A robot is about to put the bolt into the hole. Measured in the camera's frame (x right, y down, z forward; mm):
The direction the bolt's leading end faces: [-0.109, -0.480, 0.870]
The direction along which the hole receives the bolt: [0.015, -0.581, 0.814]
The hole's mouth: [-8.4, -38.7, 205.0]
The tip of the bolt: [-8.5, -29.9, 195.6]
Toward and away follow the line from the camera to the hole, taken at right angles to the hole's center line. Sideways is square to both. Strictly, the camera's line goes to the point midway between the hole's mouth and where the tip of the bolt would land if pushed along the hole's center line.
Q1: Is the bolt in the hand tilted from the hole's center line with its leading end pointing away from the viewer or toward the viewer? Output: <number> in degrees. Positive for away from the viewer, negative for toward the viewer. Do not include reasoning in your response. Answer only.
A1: 7

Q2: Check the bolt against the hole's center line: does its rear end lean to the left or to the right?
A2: right

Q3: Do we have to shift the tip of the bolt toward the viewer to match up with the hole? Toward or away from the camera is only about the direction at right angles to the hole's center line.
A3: yes

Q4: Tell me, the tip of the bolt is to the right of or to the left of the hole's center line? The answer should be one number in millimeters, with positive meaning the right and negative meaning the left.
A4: 0
